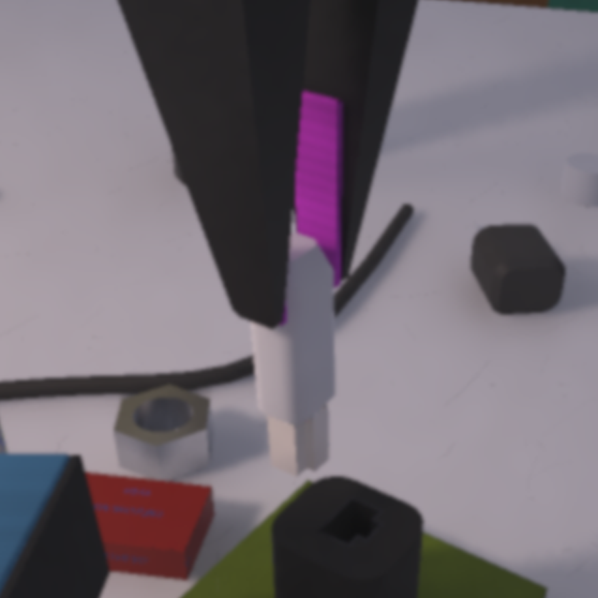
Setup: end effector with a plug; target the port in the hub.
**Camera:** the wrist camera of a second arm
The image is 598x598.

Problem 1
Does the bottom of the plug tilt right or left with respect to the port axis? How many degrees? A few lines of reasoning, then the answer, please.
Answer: Bottom at (300, 456)
30 mm back along its center line: (294, 338)
If it were straight, that would be at (298, 335)
The difference has a component of 4.1 px left
At about 5.29 px/mm, that's 4.1 / 5.29 = 0.8 mm
Its top leans asin(0.8 / 30) = 2° that way, so its bottom points right
Final answer: right, 2 deg
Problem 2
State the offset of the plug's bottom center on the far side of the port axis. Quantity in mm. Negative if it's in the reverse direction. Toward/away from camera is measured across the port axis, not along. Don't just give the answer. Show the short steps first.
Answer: Bottom at (300, 456), port at (350, 521)
Gap along the axis ≈ 11.4 mm
Pushed straight in, it lands at (301, 497)
Its miss has a component of 24.6 px farther from the camera
Scale that way ≈ 3.17 px/mm
Offset = 24.6 / 3.17 = 7.8 mm
Final answer: +7.8
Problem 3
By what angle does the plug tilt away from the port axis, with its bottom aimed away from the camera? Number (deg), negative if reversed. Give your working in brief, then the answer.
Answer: If it were straight, the plug would be seen about 51° from end-on
It's seen about 49° from end-on
Its top leans 51 - 49 = 2° closer to the camera, so its bottom points farther from the camera
Final answer: +2
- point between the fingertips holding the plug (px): (292, 298)
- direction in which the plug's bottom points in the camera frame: [-0.03, 0.78, 0.62]
